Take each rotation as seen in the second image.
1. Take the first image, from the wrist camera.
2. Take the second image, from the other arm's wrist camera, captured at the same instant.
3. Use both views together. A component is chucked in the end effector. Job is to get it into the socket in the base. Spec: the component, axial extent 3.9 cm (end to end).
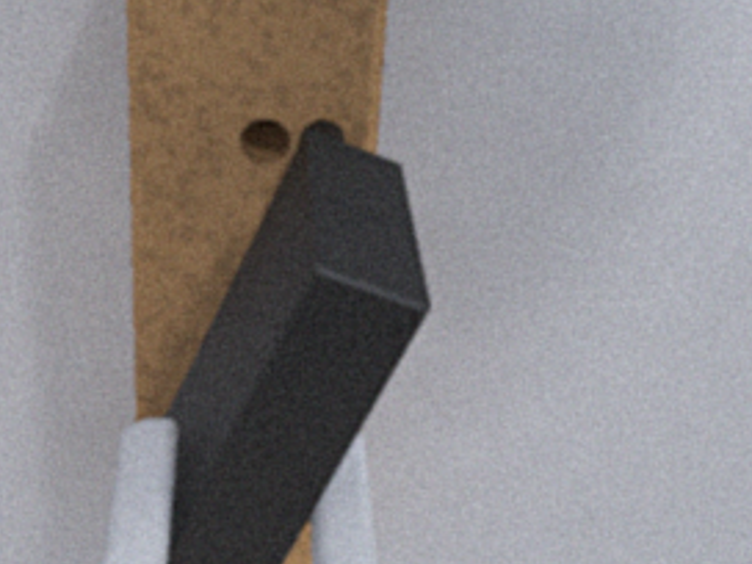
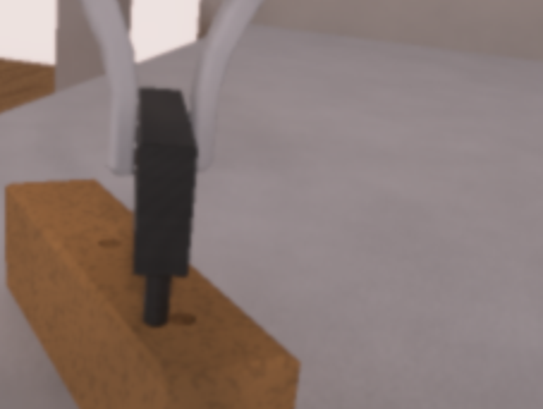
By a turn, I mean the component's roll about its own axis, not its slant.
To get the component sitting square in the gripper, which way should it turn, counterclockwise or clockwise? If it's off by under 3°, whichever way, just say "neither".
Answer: counterclockwise

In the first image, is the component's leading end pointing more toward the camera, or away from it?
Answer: away
